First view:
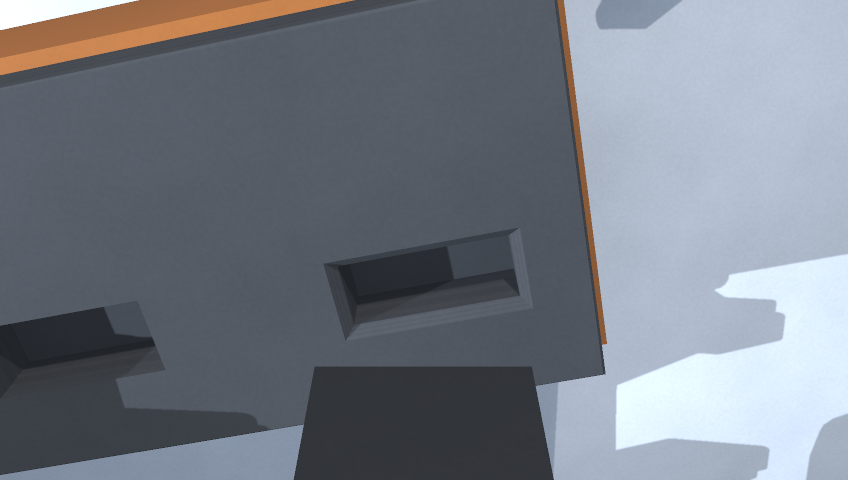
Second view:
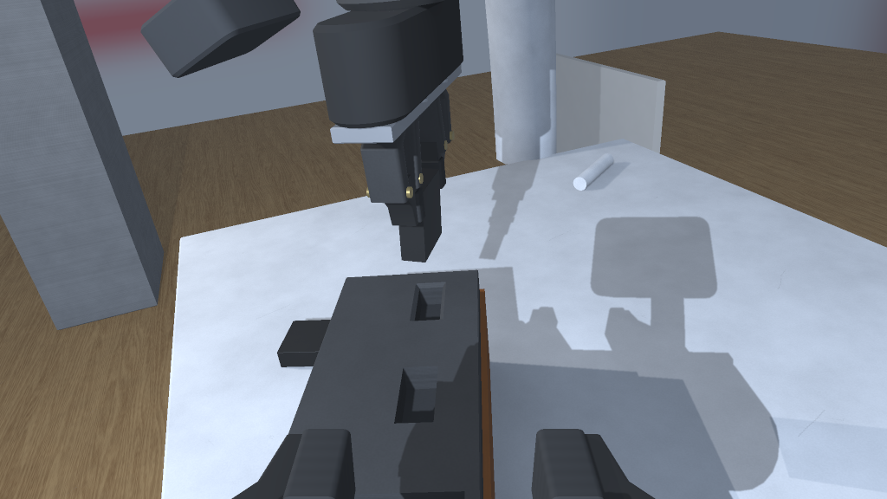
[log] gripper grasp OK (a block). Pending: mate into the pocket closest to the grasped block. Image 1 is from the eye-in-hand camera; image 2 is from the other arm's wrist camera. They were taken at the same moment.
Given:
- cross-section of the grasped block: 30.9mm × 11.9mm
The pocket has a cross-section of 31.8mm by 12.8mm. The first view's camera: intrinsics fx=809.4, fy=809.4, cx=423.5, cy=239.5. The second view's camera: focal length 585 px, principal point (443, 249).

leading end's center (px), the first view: (423, 398)
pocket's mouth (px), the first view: (429, 286)
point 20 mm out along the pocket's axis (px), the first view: (430, 346)
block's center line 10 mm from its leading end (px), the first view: (423, 446)
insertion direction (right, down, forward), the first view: [0.00, -0.43, 0.90]
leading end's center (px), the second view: (422, 246)
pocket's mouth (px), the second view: (428, 300)
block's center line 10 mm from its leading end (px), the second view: (421, 228)
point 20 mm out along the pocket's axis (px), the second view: (424, 267)
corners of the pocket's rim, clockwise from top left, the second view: (419, 285), (442, 284), (439, 317), (413, 318)
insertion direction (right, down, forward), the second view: [0.09, 0.88, 0.47]
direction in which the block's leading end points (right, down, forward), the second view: [0.04, 0.88, 0.48]
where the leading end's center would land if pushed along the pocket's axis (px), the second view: (429, 301)
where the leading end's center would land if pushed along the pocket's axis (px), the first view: (423, 289)
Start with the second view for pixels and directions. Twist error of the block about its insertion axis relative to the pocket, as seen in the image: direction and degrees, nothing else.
clockwise 12°
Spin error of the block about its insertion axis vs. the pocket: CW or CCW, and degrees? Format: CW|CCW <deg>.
CW 12
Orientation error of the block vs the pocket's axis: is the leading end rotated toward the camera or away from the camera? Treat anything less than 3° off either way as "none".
none
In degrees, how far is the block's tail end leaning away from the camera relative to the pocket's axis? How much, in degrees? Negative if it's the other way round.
-1
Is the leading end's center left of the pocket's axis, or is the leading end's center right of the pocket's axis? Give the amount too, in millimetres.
0 mm
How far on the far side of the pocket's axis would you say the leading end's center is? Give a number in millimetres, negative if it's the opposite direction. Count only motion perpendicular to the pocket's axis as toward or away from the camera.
-1
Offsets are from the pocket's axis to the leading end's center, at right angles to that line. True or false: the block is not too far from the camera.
True
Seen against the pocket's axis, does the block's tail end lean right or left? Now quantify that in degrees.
3° right
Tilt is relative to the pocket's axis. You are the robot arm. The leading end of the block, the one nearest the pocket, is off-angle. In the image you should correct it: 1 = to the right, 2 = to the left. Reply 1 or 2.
1
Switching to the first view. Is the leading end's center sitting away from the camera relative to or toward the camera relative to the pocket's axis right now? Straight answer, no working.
away
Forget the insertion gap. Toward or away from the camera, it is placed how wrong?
Too far away from the camera
